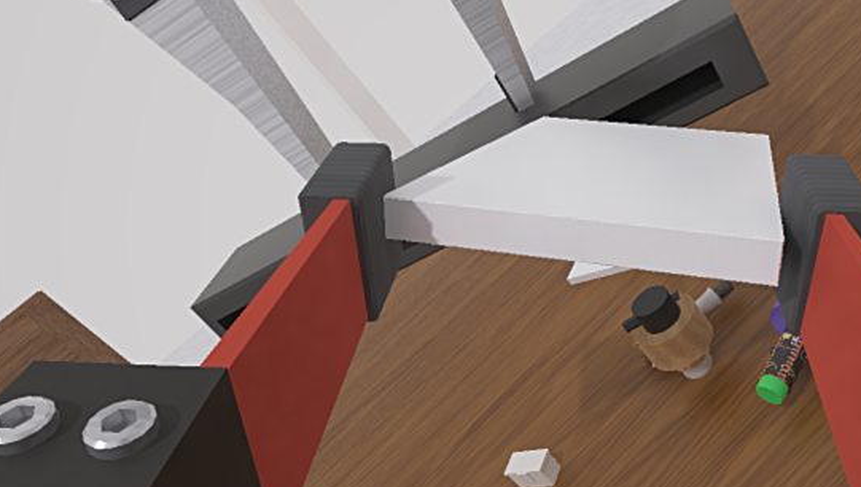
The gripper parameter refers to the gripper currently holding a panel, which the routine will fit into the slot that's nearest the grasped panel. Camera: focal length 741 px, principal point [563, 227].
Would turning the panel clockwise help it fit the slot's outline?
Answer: No.
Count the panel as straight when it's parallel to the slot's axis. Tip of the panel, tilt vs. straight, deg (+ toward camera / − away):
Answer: -15.9°
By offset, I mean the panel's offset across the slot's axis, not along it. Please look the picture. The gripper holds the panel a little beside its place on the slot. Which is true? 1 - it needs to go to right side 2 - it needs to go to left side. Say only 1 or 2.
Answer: 2
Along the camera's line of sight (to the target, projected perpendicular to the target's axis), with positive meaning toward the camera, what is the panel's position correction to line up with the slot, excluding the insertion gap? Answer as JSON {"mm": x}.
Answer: {"mm": -3.3}
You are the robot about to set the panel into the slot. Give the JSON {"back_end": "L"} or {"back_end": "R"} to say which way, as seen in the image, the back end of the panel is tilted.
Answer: {"back_end": "L"}
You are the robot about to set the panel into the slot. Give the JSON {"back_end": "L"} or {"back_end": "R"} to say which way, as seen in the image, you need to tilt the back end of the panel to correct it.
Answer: {"back_end": "R"}
